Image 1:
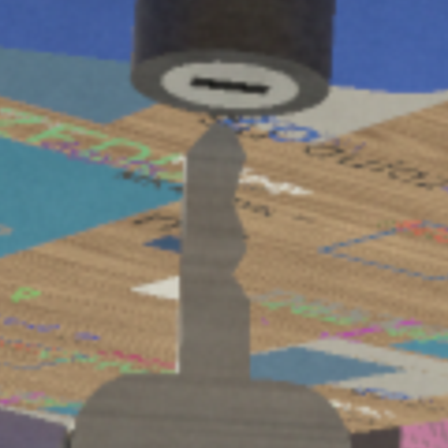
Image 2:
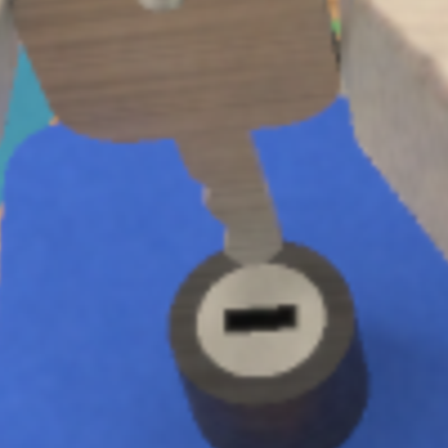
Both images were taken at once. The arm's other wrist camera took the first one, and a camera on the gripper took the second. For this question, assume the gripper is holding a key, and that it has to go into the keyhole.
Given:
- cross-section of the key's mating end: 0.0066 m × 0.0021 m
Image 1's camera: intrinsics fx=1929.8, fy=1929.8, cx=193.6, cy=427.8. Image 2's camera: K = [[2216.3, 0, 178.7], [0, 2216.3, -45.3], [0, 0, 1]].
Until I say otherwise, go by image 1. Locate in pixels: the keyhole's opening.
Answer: (229, 85)
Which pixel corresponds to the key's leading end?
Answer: (220, 127)
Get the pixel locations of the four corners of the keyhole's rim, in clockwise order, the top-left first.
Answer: (192, 76), (271, 85), (265, 94), (188, 85)
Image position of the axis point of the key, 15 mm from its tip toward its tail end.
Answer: (215, 281)
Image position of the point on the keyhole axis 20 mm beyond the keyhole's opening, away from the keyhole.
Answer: (215, 297)
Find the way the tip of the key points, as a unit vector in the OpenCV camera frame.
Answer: [0.03, -0.99, 0.17]
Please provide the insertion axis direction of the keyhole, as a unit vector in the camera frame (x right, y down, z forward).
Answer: [0.07, -0.99, 0.15]
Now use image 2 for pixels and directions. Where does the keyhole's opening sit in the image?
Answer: (260, 319)
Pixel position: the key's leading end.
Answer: (253, 256)
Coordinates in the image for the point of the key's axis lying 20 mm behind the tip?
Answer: (216, 146)
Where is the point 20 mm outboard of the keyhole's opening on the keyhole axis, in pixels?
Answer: (230, 208)
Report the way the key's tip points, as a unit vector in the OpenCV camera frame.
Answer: [0.20, 0.61, 0.77]
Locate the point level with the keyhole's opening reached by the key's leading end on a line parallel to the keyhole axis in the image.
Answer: (256, 268)
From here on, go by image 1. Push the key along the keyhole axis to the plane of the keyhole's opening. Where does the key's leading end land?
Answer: (222, 105)
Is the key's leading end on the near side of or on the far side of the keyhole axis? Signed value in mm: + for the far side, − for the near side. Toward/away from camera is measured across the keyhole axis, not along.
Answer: 5.8
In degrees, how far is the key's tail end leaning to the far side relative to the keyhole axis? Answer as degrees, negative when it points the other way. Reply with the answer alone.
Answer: -1
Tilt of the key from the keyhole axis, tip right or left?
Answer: left
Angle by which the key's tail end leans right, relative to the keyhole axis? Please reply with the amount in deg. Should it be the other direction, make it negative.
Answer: 2
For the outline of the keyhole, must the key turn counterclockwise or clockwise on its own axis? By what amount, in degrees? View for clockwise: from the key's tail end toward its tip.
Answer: 0 deg
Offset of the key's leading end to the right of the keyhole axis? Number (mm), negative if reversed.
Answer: -0.6
